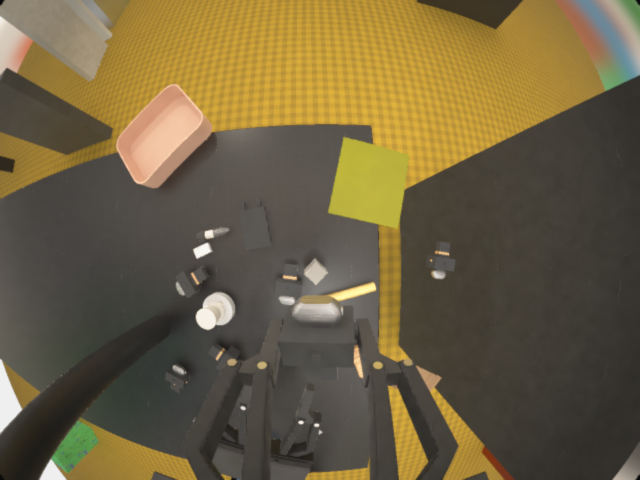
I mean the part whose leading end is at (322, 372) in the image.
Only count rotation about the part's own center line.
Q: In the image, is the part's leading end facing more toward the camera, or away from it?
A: Away
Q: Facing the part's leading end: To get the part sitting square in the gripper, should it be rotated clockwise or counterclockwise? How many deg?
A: Clockwise, 5°
